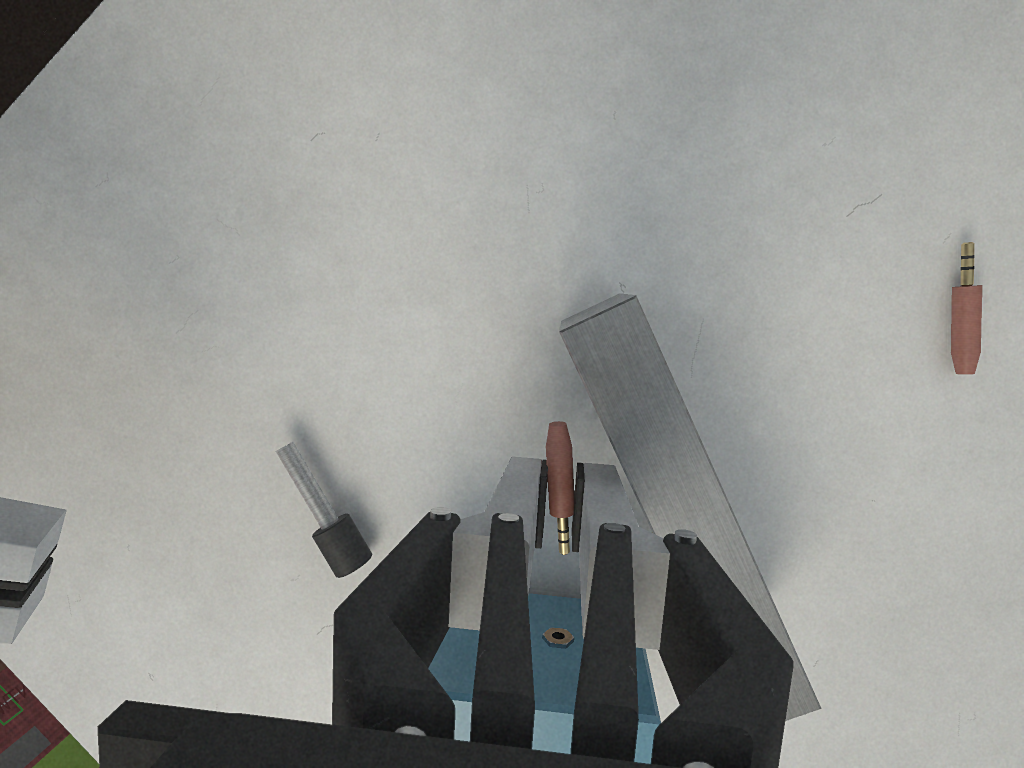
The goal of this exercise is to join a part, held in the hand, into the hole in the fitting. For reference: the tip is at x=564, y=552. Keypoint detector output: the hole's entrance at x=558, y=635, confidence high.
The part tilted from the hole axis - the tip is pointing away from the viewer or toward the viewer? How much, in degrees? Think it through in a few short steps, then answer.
If it were straight, the part would be seen about 66° from end-on
It's seen about 61° from end-on
Its tail end leans 66 - 61 = 5° toward the viewer, so its tip points away from the viewer
So: away, 5 degrees
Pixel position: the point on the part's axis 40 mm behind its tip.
x=558, y=432
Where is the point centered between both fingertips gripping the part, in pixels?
x=560, y=494
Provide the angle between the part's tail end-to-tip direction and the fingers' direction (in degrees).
85 degrees
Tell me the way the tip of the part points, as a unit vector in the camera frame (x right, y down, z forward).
[0.07, 0.97, 0.24]
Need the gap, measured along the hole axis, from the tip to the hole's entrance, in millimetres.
28.8 mm
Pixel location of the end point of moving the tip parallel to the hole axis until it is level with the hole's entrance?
x=557, y=636
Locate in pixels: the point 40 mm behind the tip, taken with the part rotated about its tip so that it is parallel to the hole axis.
x=574, y=429
